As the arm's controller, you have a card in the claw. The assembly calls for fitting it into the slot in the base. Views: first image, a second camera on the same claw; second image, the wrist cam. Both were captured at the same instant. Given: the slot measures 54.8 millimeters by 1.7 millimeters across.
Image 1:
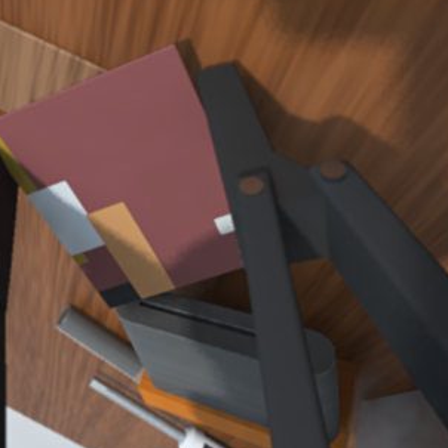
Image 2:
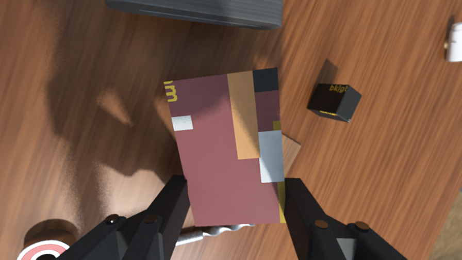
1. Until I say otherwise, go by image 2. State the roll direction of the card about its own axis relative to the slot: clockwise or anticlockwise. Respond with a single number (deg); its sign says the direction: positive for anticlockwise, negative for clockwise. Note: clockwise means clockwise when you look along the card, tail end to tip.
30
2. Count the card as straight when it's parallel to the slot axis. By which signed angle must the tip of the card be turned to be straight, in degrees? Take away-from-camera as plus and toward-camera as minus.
+3°
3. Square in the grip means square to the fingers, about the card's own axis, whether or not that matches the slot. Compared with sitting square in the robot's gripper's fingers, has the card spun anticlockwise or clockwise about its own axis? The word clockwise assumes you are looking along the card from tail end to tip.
Anticlockwise
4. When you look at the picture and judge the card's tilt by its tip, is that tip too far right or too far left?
The tip is too far left.
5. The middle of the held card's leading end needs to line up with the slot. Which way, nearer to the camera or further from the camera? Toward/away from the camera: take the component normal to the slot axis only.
Nearer
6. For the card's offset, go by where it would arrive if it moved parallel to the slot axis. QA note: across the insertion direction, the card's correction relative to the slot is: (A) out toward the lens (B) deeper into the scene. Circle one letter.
A
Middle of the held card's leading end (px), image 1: [187, 283]
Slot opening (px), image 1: [213, 322]
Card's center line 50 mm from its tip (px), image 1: [127, 182]
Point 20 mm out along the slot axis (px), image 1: [203, 292]
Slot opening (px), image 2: [208, 19]
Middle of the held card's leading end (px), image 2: [218, 74]
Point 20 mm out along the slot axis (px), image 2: [208, 67]
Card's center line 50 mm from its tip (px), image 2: [232, 169]
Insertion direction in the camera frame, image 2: [0.02, -0.97, -0.23]
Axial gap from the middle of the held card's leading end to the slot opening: 23.2 mm
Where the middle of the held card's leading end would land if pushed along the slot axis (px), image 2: [219, 20]
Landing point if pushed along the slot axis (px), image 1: [198, 319]
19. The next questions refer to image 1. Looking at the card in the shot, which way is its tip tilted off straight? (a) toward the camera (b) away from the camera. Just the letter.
a
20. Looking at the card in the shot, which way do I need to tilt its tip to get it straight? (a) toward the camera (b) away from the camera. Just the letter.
b
